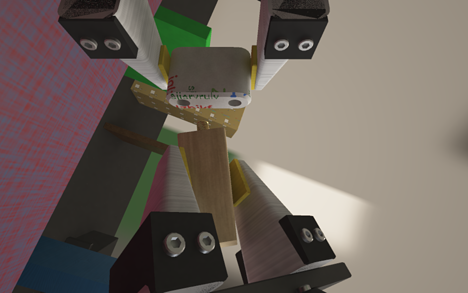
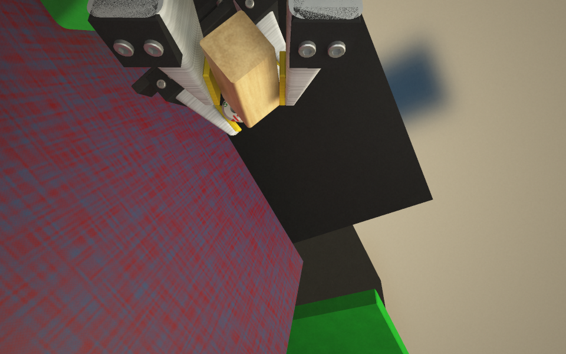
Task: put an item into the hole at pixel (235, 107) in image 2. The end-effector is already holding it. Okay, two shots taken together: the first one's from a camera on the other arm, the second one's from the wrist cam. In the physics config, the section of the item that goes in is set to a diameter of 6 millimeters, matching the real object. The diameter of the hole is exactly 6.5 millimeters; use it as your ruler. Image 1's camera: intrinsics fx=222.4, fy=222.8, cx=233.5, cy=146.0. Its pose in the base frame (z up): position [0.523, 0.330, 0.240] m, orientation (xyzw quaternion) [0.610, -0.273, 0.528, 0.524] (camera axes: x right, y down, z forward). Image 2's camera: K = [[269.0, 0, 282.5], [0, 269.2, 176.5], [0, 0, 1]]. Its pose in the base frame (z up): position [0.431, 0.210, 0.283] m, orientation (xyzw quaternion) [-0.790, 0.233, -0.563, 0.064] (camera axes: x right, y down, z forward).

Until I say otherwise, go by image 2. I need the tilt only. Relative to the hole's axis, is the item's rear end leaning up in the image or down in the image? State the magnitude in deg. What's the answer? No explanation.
14° up
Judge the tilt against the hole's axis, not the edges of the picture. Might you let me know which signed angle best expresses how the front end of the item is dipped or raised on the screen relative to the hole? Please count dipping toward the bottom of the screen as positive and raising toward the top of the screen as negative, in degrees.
+14°
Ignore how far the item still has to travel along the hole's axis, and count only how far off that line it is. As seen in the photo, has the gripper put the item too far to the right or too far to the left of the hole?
It has put it too far to the right.
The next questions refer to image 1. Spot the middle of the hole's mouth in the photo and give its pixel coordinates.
[183, 102]
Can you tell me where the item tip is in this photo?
[202, 123]
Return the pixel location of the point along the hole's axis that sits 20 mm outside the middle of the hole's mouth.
[179, 142]
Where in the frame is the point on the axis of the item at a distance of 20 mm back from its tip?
[205, 159]
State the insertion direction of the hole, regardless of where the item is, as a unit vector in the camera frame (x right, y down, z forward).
[0.01, -0.95, 0.31]
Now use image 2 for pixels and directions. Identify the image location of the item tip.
[254, 106]
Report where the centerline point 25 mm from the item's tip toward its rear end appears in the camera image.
[249, 87]
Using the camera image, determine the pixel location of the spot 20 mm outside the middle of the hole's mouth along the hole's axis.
[228, 104]
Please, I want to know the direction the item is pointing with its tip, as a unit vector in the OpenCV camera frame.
[-0.01, 0.07, 1.00]
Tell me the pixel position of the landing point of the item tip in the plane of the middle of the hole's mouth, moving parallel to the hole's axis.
[255, 107]
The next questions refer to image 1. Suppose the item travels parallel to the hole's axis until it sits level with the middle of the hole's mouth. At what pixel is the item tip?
[203, 109]
